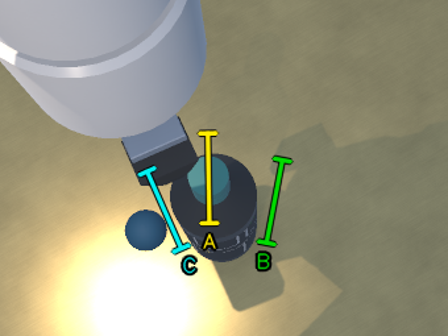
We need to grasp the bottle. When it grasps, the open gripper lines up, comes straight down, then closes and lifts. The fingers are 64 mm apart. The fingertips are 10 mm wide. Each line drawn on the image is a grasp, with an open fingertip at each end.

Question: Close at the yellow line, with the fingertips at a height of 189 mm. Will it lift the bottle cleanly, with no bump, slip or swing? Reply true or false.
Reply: true
